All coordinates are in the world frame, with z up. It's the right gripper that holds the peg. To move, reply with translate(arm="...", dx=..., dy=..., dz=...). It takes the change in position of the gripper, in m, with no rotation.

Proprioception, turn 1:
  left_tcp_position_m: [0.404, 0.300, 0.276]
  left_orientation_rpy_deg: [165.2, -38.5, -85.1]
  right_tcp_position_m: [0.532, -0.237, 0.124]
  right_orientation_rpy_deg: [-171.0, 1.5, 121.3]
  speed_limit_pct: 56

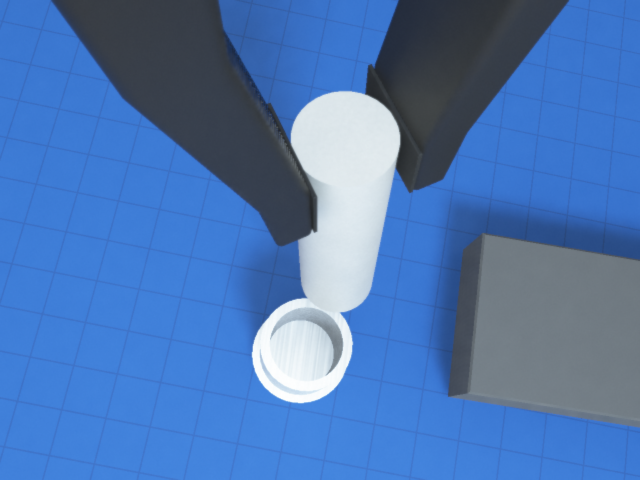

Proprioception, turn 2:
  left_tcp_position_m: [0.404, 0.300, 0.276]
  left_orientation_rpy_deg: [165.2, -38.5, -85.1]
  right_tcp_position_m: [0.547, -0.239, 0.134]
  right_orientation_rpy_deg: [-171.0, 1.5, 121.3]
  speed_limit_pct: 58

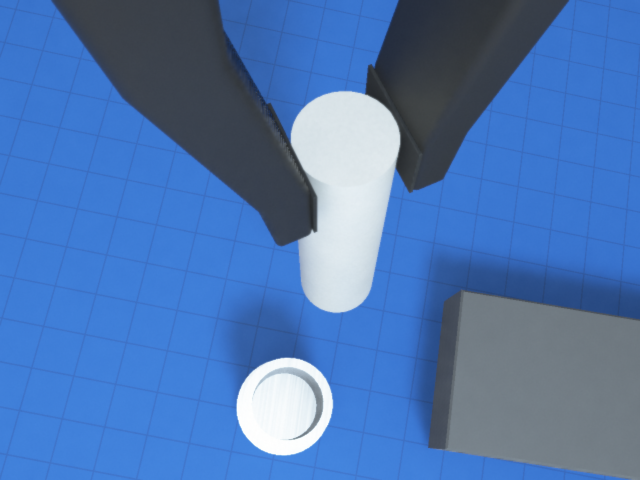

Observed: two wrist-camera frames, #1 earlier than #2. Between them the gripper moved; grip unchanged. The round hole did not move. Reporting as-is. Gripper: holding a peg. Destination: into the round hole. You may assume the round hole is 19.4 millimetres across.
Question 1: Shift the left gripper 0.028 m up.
translate(arm="left", dx=0.000, dy=0.000, dz=0.028)
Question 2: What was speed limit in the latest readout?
58%
